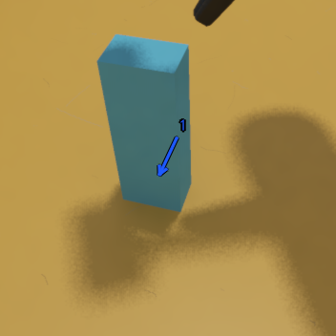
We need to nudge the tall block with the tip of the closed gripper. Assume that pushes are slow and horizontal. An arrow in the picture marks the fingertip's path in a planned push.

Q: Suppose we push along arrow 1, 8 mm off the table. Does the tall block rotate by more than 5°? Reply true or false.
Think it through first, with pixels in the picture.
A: The push goes from [176, 137] to [159, 174].
In the picture, it goes mostly down.
The center of mass is at [151, 132]. Projected to the push's height, it's at [156, 182].
The push's line passes through the center of mass.
Pushing down, through the center of mass, slides it with almost no turn.
Answer: false
